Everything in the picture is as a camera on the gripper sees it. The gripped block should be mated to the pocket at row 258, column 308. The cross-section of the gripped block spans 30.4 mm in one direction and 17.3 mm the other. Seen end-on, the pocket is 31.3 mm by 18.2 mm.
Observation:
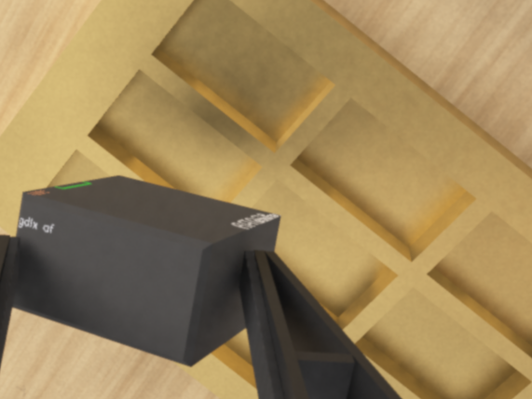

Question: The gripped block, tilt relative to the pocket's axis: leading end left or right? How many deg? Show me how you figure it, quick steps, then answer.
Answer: Leading end at [190, 242]
30 mm back along its center line: [109, 273]
If it were straight, that would be at [159, 330]
The difference has a component of 59.6 px left
At about 7.0 px/mm, that's 59.6 / 7.0 = 8.5 mm
Its back end leans asin(8.5 / 30) = 16° that way, so its leading end points right
Answer: Right, 16 degrees
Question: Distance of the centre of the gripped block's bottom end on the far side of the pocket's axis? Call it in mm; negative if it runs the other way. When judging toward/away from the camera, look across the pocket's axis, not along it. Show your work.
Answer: Leading end at [190, 242], pocket at [308, 258]
Gap along the axis ≈ 28.2 mm
Pushed straight in, it lands at [210, 184]
Its miss has a component of 52.8 px to the near side
Scale that way ≈ 4.54 px/mm
Offset = 52.8 / 4.54 = 11.6 mm
Answer: -11.6
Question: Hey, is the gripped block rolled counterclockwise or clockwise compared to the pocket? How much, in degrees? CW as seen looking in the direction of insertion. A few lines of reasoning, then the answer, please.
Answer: Across its leading end, its midline runs from [183, 285] to [198, 199]
Matched to the pocket, that would run from [163, 272] to [218, 211]
So it's rolled about 31° counterclockwise
Answer: Counterclockwise, 31 degrees
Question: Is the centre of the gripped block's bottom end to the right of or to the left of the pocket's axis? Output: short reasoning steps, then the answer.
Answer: Leading end at [190, 242], pocket at [308, 258]
Gap along the axis ≈ 28.2 mm
Pushed straight in, it lands at [210, 184]
Its miss has a component of 109.5 px left
Scale that way ≈ 4.97 px/mm
Offset = 109.5 / 4.97 = 22.0 mm
Answer: Left
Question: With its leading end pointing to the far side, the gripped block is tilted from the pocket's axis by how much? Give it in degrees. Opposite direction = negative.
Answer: 12
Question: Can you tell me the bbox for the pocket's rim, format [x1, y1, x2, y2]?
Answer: [221, 179, 398, 334]
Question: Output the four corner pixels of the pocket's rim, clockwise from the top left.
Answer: [277, 179], [398, 275], [338, 334], [221, 241]
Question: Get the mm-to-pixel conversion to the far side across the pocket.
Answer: 4.5
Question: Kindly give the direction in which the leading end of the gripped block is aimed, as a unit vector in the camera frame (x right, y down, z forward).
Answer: [0.41, -0.02, 0.91]
